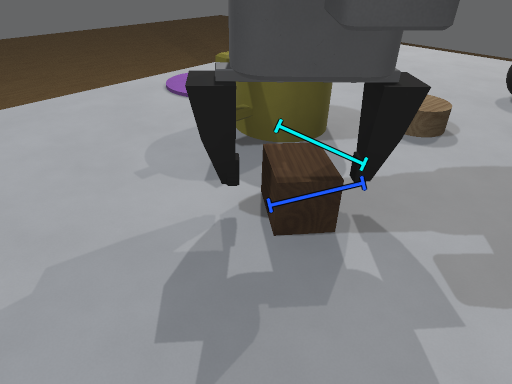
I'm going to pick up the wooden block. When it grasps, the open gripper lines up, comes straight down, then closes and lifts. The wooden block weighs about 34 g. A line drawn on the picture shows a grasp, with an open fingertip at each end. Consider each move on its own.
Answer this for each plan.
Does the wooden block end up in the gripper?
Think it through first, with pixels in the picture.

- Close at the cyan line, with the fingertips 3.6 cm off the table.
Open fingertips: (278, 125) and (363, 164)
Way in: clear.
Between the pads: nothing. They close 0.3 cm short of it.
Answer: No.

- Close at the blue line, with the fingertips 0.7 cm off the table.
Open fingertips: (269, 205) and (363, 183)
Way in: a finger hits the wooden block at (272, 170).
Answer: No.
